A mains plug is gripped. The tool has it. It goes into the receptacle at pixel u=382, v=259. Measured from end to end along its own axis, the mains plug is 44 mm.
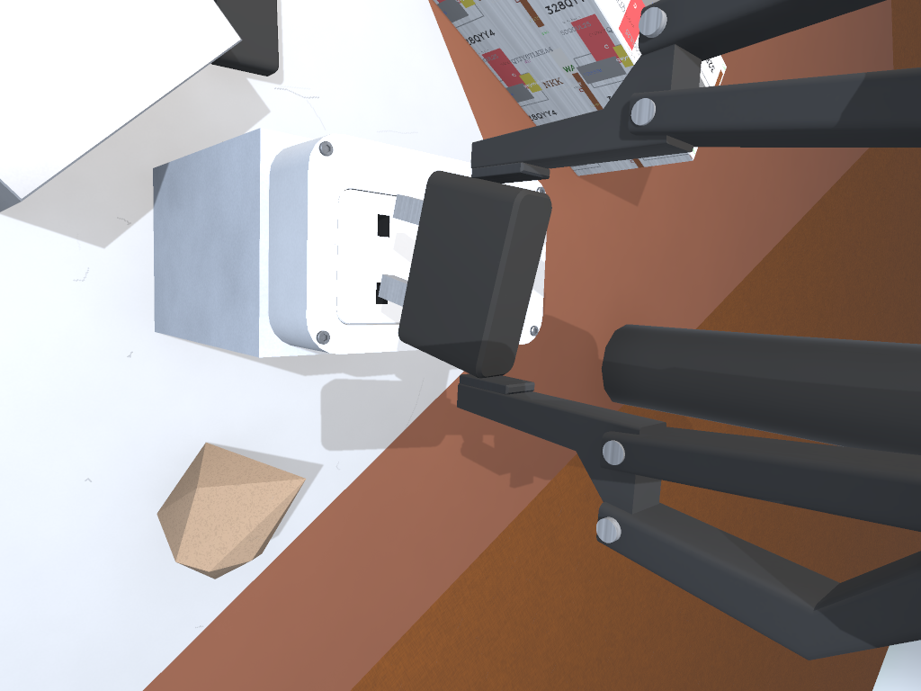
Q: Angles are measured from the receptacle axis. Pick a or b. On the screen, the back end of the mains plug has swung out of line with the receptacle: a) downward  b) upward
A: a
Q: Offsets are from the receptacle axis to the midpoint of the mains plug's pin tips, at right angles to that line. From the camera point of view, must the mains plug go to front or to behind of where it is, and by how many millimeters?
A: To behind, 16.8 mm
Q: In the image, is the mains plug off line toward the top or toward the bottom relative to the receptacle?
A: Toward the top
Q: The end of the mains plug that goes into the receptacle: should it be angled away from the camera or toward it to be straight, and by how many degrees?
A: Away from the camera, 6°
